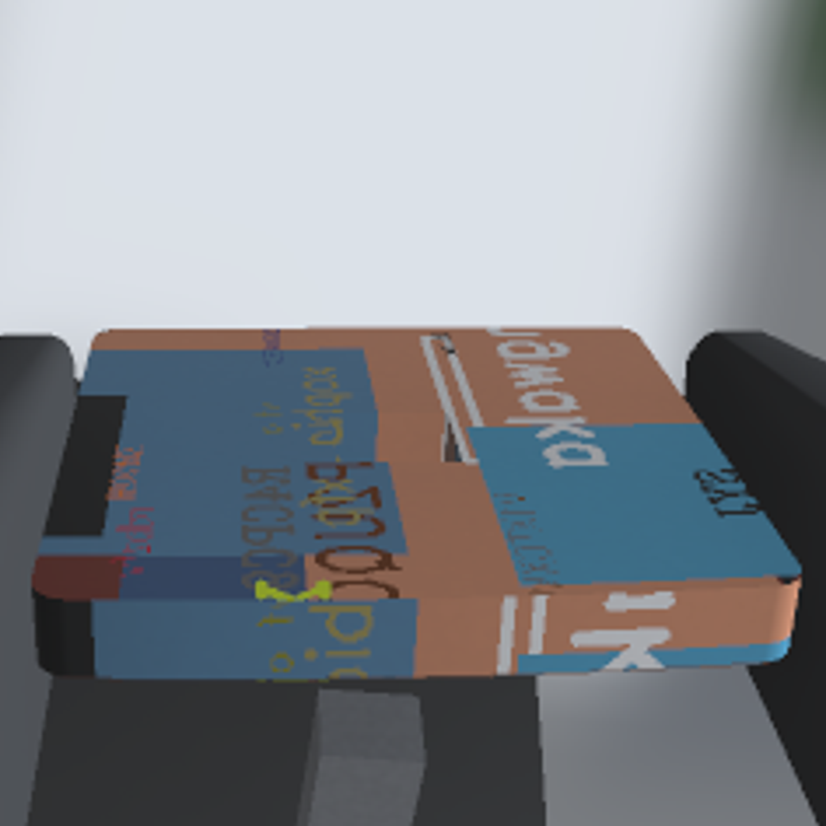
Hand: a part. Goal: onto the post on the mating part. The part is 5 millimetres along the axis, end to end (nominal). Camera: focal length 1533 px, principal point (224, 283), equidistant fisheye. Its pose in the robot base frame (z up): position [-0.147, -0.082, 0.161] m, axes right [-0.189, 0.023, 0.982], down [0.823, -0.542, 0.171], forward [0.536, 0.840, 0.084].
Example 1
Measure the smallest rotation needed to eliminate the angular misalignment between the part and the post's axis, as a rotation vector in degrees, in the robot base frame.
[0, 5, 7]
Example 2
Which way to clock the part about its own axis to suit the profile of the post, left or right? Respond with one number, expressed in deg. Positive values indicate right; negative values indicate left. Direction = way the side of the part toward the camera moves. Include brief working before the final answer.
Across its leading end, its midline runs from (70, 509) to (698, 501)
Matched to the post, that would run from (71, 505) to (700, 505)
So it's rolled about 1° right
=> -1
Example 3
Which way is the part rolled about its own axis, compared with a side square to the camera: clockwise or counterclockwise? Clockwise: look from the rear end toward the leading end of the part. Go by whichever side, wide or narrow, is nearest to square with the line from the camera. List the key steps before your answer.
Across its leading end, its midline runs from (70, 509) to (698, 501)
Square to the camera, that would run from (75, 494) to (706, 516)
So it's rolled about 6° counterclockwise
=> counterclockwise
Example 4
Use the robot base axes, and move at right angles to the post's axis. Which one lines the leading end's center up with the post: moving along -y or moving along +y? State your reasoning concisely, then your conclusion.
Move right ≈ 1.2 mm, along [-0.13, -0.18, 0.98]
Move farther from the camera ≈ -1.3 mm, along [0.13, 0.97, 0.19]
y: 1.2 × -0.18 + -1.3 × 0.97 = -1.5 mm
=> -y
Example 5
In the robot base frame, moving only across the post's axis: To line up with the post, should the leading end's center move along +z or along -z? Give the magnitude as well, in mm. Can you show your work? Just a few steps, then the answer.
Move right ≈ 1.2 mm, along [-0.13, -0.18, 0.98]
Move farther from the camera ≈ -1.3 mm, along [0.13, 0.97, 0.19]
z: 1.2 × 0.98 + -1.3 × 0.19 = 0.9 mm
=> +z, 0.9 mm
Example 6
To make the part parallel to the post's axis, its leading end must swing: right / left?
left
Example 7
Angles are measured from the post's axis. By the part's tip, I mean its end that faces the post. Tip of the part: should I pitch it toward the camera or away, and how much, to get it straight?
Away, 5°
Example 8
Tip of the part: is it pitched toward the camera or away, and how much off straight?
Toward, 5°
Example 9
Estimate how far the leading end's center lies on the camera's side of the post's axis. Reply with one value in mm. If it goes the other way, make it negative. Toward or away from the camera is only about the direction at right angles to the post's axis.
-1.3
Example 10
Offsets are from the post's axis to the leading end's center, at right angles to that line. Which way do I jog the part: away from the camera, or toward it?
toward
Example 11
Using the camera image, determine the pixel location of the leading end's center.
(391, 508)
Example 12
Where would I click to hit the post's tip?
(371, 724)
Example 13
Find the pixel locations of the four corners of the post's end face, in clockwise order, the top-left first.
(318, 688), (418, 696), (425, 762), (320, 755)
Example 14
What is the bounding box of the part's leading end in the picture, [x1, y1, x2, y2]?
[32, 386, 797, 681]
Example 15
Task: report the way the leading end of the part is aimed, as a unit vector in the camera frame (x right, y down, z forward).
[0.01, 0.95, 0.31]
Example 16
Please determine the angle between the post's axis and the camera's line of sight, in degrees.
50 degrees
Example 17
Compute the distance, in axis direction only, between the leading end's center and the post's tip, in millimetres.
16.3 mm
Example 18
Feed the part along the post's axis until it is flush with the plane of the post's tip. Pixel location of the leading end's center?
(355, 710)
